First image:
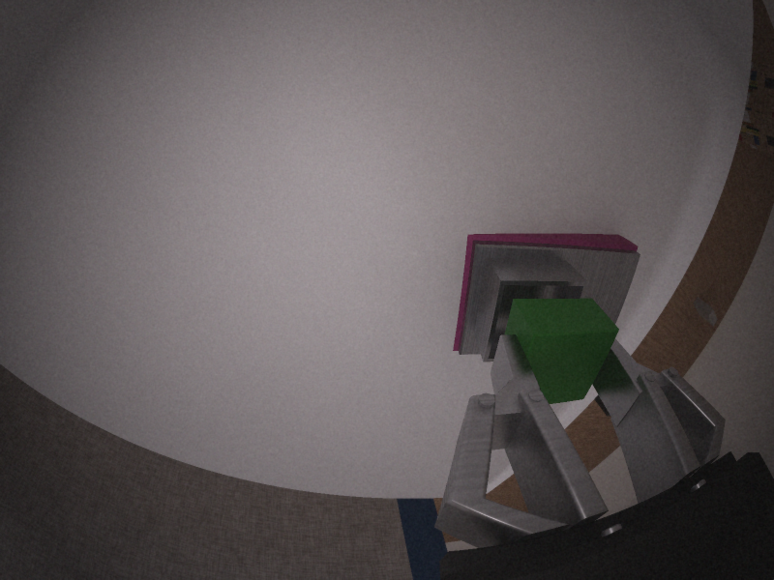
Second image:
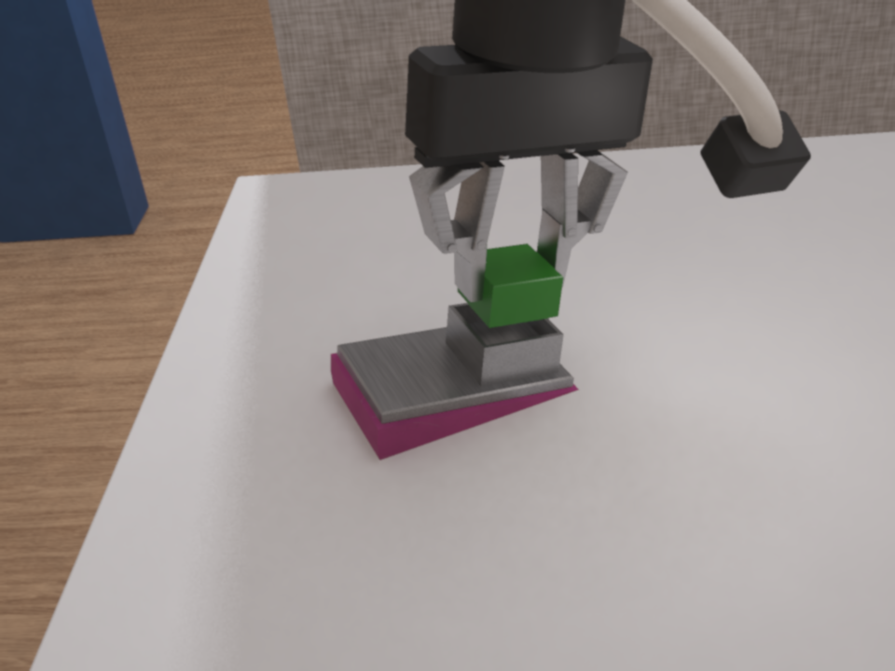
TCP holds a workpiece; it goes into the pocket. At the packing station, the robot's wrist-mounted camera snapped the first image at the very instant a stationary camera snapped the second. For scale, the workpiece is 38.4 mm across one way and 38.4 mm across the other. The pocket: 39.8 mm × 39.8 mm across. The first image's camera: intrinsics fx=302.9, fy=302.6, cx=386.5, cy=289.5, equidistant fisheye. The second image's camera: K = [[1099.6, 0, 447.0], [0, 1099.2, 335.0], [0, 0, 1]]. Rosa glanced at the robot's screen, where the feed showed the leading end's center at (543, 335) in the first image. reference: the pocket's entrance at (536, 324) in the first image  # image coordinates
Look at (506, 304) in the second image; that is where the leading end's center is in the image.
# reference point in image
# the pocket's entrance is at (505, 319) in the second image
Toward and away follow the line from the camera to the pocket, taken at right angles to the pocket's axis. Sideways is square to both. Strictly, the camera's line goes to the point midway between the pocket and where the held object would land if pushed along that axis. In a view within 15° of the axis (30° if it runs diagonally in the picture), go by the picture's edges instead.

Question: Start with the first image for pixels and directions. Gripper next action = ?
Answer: It's lined up and straight, so push it straight in.

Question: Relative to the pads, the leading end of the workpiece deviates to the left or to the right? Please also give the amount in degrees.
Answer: 0 degrees
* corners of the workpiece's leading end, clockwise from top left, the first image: (513, 299), (590, 298), (564, 364), (495, 369)
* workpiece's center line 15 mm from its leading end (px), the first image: (556, 358)
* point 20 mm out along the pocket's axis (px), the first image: (553, 352)
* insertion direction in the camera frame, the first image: [0.03, -0.50, 0.87]
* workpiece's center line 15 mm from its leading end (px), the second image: (509, 278)
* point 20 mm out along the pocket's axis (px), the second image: (508, 285)
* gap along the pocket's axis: 0.9 cm
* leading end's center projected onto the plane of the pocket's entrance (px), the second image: (505, 319)
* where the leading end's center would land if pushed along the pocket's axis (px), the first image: (536, 324)

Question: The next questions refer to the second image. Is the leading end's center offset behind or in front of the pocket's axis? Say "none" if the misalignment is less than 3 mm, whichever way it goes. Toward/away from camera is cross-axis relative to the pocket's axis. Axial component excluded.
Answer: none
